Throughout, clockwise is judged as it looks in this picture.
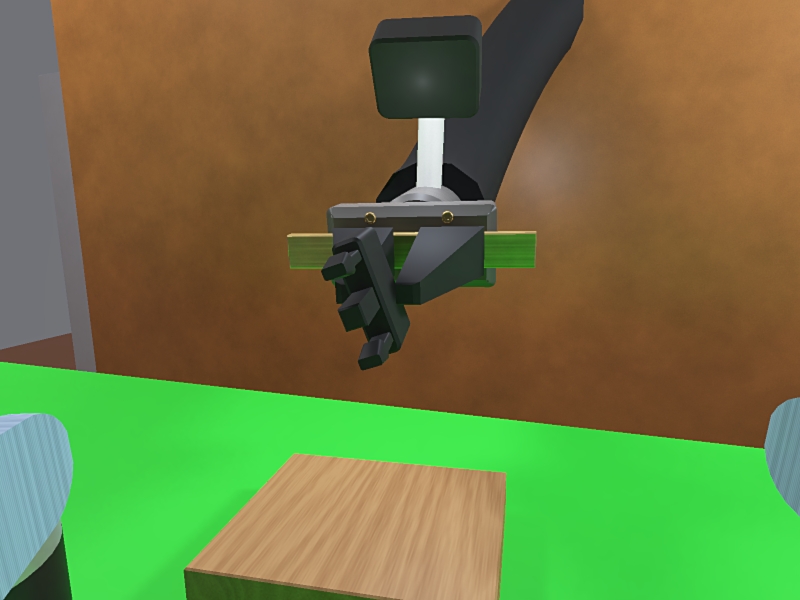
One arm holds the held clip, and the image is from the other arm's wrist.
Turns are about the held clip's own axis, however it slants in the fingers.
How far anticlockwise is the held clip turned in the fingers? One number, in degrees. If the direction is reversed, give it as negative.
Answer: 18.3
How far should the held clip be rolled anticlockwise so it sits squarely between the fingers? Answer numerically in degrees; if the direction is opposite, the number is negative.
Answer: -18.3
